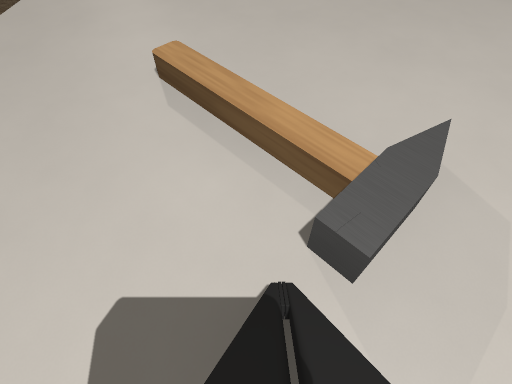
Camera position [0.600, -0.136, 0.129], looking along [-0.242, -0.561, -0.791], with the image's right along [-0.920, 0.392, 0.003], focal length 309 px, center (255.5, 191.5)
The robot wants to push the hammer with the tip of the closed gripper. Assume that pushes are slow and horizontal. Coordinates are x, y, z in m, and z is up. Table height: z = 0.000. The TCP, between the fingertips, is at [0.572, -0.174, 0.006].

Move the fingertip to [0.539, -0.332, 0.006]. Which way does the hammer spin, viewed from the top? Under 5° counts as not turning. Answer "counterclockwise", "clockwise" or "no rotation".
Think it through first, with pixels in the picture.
The push goes from [281, 287] to [227, 71].
In the picture, it goes mostly up.
The center of mass is at [366, 185]. Projected to the push's height, it's at [362, 193].
The push's line passes left of the center of mass.
Pushing up, left of the center of mass, turns it clockwise.
Answer: clockwise

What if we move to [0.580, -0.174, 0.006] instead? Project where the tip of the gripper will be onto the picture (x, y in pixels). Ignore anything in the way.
[264, 294]

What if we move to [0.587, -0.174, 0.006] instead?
[248, 301]

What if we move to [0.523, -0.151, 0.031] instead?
[445, 264]
